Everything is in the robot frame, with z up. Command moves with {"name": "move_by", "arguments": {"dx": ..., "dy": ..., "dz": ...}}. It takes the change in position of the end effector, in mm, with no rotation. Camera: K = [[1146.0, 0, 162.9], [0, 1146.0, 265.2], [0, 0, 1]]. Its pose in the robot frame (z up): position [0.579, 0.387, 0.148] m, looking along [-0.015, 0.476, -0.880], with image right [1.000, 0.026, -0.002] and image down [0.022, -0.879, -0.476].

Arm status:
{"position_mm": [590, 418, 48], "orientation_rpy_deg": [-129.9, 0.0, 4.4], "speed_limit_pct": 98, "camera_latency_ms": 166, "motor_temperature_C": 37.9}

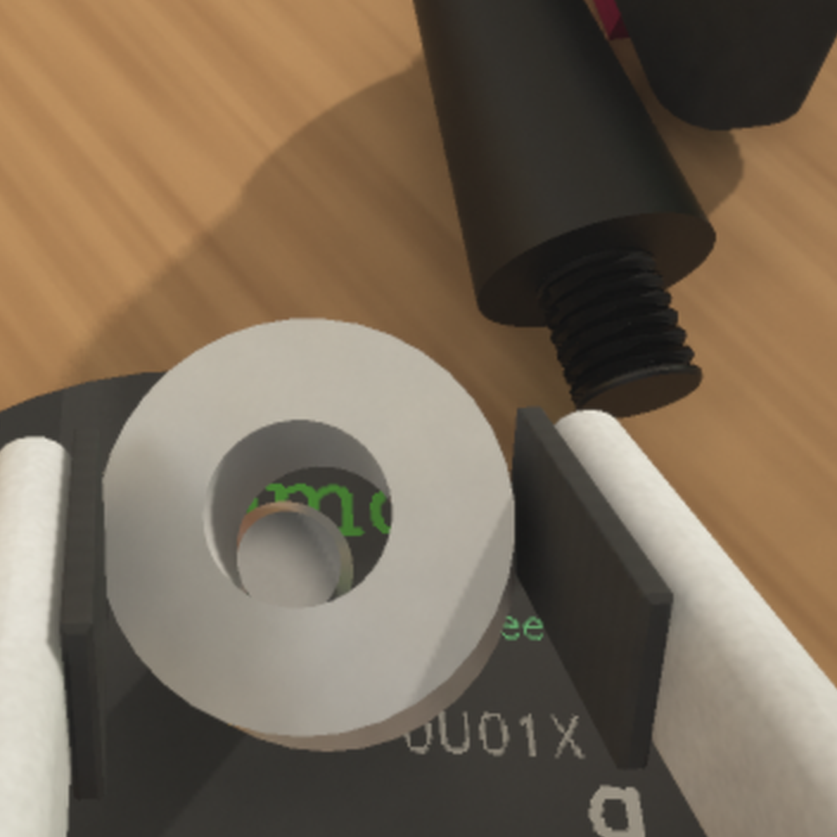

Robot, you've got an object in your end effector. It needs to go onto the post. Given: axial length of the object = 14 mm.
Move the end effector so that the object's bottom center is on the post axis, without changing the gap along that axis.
{"name": "move_by", "arguments": {"dx": -3, "dy": 0, "dz": 0}}
